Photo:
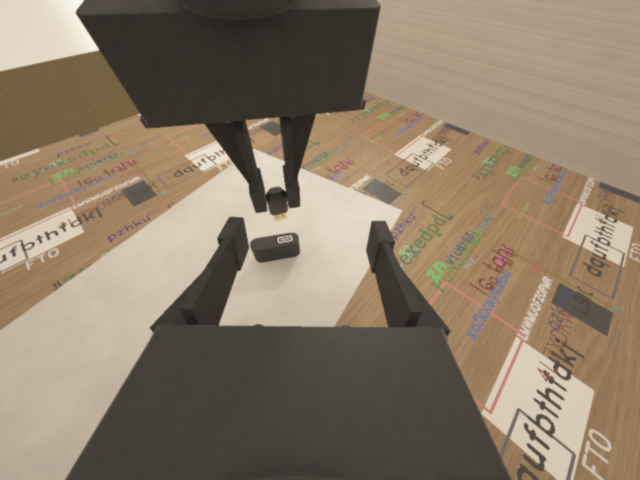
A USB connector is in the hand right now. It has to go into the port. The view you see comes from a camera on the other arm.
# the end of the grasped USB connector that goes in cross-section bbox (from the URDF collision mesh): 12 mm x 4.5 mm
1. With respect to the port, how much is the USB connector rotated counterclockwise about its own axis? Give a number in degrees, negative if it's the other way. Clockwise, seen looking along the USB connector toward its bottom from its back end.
7

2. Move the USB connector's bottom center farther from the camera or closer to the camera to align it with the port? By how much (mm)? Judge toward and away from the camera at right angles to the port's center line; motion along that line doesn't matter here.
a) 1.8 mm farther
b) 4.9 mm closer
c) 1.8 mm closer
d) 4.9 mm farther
b

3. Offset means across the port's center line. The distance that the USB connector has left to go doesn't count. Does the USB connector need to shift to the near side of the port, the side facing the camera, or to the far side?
near

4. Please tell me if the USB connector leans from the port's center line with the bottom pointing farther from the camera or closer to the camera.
farther

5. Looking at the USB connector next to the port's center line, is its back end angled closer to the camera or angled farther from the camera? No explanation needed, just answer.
closer

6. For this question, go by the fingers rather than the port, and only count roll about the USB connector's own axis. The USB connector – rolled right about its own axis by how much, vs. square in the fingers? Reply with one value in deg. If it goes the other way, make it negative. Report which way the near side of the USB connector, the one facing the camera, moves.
7

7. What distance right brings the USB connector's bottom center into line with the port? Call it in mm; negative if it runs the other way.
0.5
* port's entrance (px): (284, 239)
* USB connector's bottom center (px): (280, 218)
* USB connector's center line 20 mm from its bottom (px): (277, 204)
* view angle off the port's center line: 37°
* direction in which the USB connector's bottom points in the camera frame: [-0.04, 0.50, 0.87]
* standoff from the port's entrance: 27.5 mm
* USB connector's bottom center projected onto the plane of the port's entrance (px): (283, 235)
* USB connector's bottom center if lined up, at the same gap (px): (281, 221)
